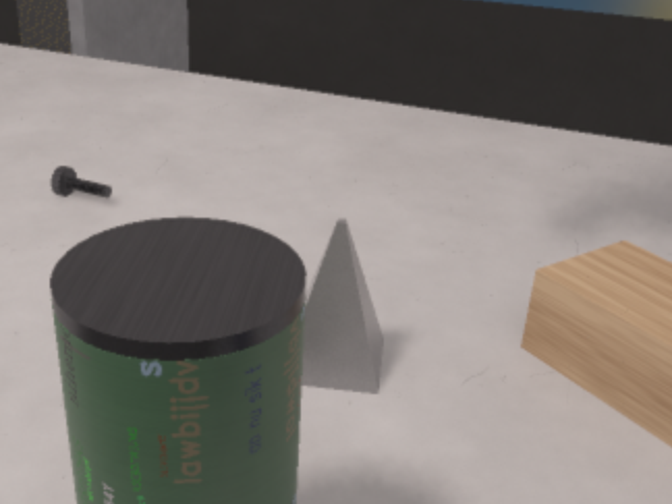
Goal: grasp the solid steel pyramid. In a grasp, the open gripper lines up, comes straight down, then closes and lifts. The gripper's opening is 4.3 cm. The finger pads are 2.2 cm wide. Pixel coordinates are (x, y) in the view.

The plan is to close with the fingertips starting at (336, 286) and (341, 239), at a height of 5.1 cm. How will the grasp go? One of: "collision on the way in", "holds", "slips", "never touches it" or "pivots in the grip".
holds
